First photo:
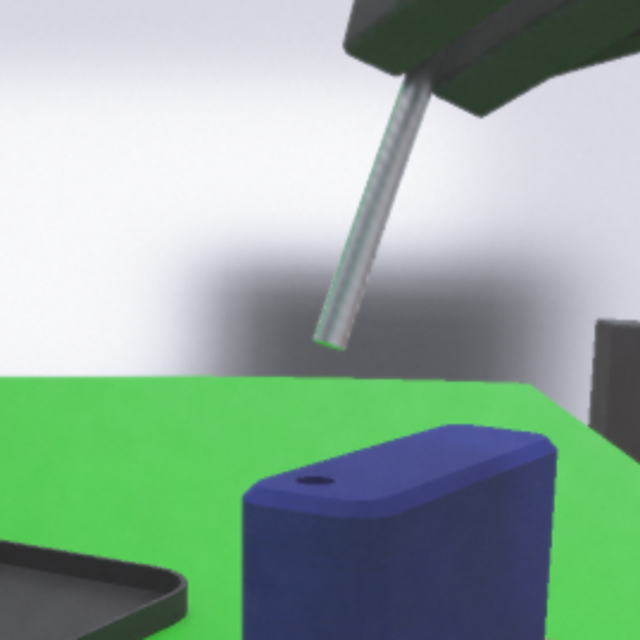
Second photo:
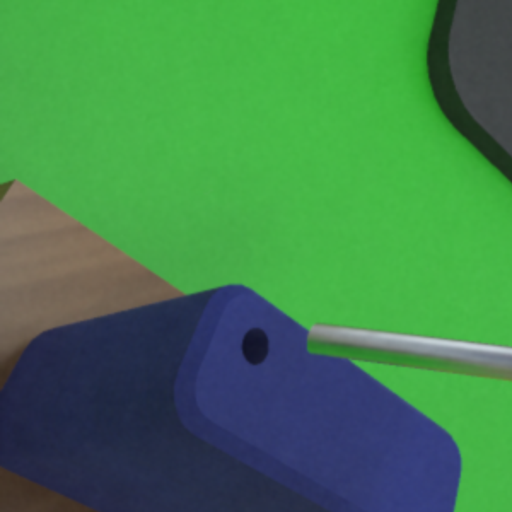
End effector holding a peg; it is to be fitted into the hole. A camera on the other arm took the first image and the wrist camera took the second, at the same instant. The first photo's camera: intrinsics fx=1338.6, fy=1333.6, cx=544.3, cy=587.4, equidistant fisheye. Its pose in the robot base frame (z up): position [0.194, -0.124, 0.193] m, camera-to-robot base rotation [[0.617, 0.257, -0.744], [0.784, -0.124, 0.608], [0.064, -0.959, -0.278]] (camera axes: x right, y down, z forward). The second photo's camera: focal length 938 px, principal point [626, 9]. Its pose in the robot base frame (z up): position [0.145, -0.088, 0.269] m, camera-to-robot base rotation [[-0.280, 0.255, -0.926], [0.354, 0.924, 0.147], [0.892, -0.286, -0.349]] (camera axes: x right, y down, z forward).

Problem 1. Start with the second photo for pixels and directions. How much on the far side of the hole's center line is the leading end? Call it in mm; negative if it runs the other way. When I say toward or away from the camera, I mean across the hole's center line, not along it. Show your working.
The second photo: leading end at [315, 338], hole at [255, 346]
The first photo: leading end at [328, 344], hole at [315, 480]
Let g be the gap along the axis, d the offset away from the second photo's camera, and s the offset downward in the second photo
s ≈ 0.6 mm
In the second photo it looks 7.5 mm out along the axis: 0.7 g + 0.71 d = 7.5
In the first photo it looks 16.7 mm out along the axis: 0.98 g + 0.21 d + 0.01 s = 16.7
Solving: g = 18.7 mm, d = -7.9 mm
Answer: -7.9
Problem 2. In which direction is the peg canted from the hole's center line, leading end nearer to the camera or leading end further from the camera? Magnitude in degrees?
nearer, 10°
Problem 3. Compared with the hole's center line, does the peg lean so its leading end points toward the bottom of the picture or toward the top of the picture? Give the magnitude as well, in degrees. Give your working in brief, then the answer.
Leading end at [315, 338]
20 mm back along its center line: [452, 356]
If it were straight, that would be at [438, 312]
The difference has a component of 46.8 px toward the bottom of the picture
At about 8.17 px/mm, that's 46.8 / 8.17 = 5.7 mm
Its rear end leans asin(5.7 / 20) = 17° that way, so its leading end points toward the top of the picture
Answer: up, 17°
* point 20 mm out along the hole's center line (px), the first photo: [320, 328]
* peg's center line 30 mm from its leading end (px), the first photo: [405, 119]
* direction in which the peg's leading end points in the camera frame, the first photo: [-0.30, 0.95, 0.04]
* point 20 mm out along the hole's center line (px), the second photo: [362, 323]
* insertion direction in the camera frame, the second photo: [-0.89, 0.29, 0.35]
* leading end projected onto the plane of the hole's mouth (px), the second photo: [212, 359]
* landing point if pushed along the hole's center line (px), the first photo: [324, 494]
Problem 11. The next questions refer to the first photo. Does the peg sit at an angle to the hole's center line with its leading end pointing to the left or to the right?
left
